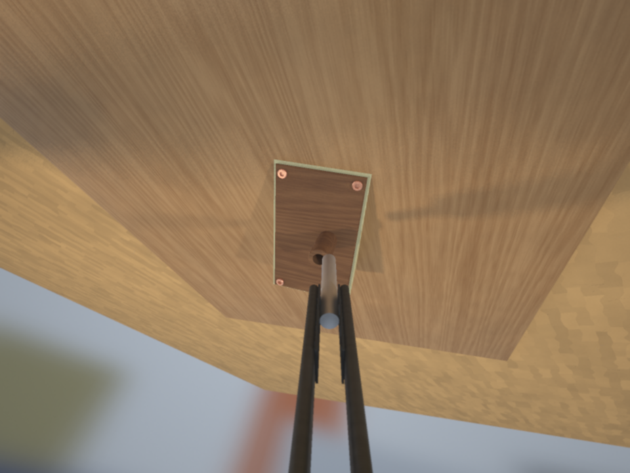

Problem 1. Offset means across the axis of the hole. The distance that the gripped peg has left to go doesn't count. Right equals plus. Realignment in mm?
-5.9 mm
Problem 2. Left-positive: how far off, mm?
-5.9 mm
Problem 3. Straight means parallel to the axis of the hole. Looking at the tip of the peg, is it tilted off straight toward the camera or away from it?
Away
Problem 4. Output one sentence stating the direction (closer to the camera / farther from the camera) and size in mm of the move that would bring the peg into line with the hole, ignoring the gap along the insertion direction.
Move it 9.3 mm farther from the camera.
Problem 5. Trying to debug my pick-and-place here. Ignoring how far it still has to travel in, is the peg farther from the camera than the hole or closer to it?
Closer
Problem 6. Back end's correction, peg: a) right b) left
b
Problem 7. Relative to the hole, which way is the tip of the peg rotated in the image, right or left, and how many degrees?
Left, 9 degrees
